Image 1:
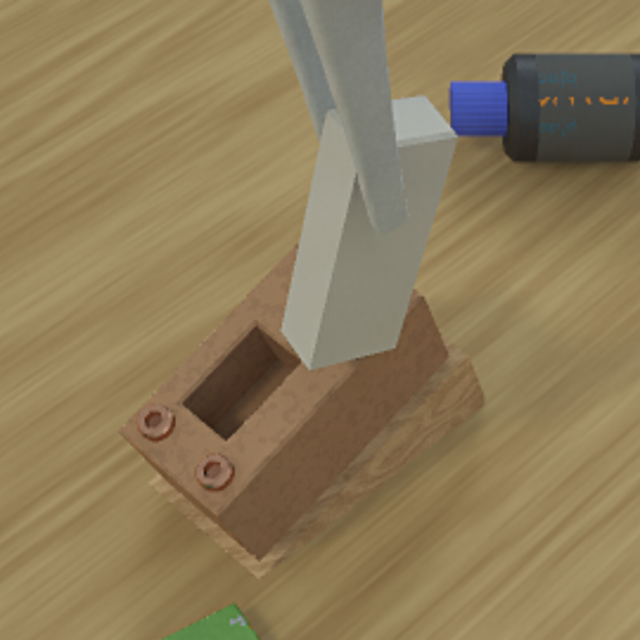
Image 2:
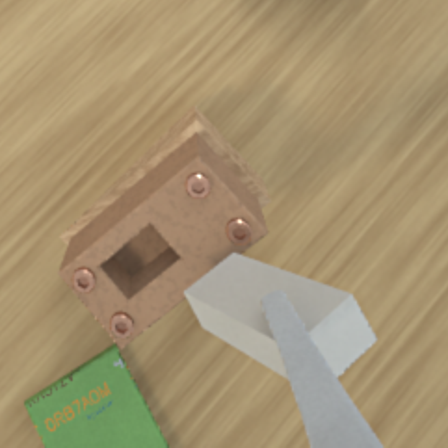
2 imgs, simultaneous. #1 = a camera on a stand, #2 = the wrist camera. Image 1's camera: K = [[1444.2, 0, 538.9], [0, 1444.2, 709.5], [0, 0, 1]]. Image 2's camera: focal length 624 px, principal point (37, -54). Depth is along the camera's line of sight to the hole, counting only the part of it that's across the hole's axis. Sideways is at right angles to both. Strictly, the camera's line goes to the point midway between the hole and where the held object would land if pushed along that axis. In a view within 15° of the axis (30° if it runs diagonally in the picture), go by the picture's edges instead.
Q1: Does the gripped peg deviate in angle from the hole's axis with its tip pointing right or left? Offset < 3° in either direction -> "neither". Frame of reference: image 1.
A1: Left
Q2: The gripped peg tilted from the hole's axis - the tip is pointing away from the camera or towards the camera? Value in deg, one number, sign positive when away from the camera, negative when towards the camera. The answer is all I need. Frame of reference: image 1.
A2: -2
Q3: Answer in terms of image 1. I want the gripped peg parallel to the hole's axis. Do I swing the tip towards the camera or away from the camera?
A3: Away
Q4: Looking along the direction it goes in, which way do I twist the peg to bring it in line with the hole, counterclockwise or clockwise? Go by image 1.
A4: Twist it 14° counterclockwise.
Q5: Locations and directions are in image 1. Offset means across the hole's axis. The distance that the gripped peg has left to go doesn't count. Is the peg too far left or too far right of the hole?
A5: right
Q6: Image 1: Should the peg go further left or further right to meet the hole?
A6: left
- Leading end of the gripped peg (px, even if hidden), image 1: (338, 342)
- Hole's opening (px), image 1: (240, 381)
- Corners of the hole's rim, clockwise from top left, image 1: (255, 323), (300, 360), (225, 440), (180, 402)
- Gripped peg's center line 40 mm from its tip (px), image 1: (387, 146)
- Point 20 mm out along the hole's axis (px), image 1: (198, 323)
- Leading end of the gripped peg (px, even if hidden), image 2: (217, 288)
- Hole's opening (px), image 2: (139, 263)
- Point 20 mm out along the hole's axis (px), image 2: (134, 303)
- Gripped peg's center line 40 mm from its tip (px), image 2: (321, 337)
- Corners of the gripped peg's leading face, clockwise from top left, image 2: (185, 292), (231, 255), (247, 285), (201, 322)
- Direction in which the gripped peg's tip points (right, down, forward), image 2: [-0.25, 0.27, 0.93]
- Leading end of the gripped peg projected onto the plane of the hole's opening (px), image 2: (215, 272)
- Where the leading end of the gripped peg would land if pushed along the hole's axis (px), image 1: (351, 365)
